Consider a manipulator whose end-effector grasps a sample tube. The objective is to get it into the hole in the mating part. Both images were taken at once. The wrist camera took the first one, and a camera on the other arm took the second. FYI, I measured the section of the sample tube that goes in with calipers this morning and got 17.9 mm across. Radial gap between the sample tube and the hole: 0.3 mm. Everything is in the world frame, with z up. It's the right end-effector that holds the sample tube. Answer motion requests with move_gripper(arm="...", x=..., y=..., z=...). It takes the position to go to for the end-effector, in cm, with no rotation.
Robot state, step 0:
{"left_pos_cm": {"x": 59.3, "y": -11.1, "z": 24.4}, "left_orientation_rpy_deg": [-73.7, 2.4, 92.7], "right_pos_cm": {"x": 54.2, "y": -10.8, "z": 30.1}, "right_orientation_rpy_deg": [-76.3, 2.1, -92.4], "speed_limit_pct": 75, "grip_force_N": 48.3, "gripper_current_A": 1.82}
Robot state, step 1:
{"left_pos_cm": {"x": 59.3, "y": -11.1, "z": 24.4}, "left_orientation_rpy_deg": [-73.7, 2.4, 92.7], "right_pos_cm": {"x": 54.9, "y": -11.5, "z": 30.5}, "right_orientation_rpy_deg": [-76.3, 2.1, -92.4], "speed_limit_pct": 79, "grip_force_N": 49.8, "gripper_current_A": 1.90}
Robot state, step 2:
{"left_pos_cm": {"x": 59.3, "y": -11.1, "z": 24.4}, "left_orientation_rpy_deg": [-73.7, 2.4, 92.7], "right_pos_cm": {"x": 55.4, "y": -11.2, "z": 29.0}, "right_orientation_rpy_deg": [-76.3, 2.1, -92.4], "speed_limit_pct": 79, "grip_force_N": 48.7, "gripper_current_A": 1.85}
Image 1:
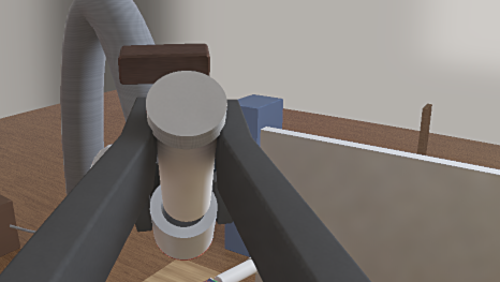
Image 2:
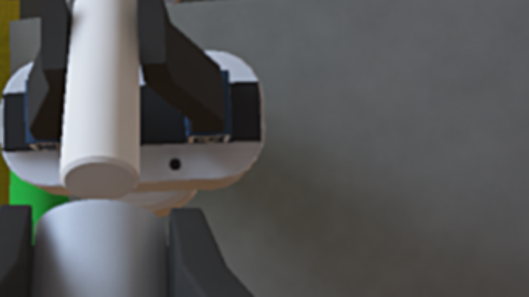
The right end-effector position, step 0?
{"x": 54.2, "y": -10.8, "z": 30.1}
